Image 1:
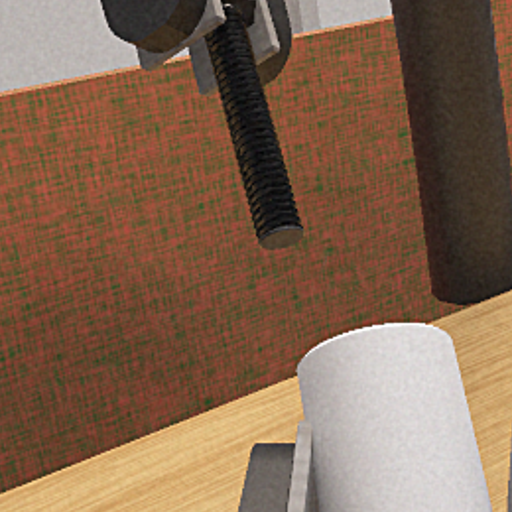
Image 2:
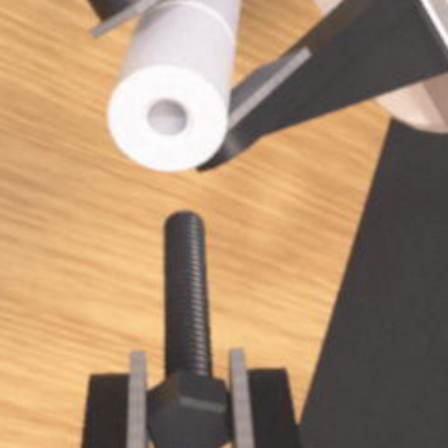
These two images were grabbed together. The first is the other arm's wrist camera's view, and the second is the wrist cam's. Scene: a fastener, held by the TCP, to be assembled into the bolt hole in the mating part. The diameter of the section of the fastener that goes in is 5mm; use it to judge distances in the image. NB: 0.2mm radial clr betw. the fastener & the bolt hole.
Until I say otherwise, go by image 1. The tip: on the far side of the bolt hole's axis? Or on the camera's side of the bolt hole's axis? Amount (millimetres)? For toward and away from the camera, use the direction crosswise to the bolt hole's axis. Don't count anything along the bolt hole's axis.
far side, 0.5 mm
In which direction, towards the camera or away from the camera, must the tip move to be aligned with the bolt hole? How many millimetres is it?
towards, 0.5 mm
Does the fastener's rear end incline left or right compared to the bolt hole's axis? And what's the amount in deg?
left, 5 degrees
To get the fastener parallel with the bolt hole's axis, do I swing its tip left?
yes
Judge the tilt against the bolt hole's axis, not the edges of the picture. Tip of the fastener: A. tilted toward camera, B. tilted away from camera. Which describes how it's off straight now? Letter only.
B
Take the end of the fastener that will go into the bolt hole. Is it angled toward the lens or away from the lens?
Away from the lens
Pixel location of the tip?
(282, 239)
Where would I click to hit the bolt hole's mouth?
(374, 354)
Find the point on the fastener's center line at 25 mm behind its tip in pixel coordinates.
(228, 41)
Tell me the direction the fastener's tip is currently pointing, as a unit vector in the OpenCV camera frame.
[0.29, 0.88, -0.38]
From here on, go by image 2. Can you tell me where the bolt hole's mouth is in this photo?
(166, 122)
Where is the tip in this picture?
(183, 225)
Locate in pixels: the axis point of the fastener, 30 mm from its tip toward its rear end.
(189, 415)
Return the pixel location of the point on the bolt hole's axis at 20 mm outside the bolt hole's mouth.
(147, 208)
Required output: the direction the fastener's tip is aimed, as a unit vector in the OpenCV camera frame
[-0.02, -0.55, 0.84]
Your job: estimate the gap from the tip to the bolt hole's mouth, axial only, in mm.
14.4 mm
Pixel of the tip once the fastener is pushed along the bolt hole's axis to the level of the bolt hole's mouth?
(193, 163)
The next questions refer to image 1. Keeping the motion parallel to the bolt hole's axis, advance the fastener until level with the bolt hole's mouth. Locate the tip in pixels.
(303, 369)
